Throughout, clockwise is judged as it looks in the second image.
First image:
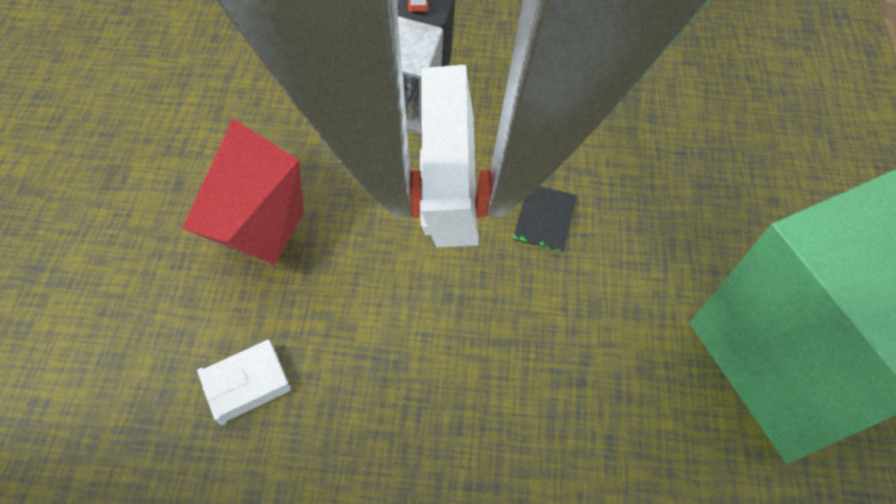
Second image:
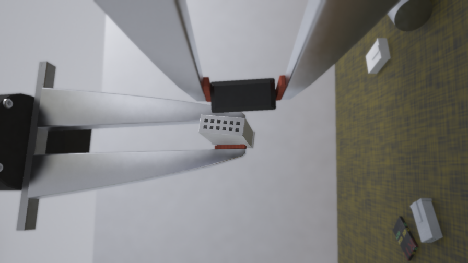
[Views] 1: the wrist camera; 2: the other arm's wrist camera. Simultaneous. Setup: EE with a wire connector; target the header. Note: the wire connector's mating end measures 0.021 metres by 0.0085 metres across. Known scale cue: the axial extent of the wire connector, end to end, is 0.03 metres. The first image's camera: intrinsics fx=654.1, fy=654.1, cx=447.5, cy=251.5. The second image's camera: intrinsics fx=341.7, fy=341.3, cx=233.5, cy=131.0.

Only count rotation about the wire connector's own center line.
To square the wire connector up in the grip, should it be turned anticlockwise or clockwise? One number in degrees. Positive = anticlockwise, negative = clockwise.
7

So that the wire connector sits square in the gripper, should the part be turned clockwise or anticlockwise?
anticlockwise
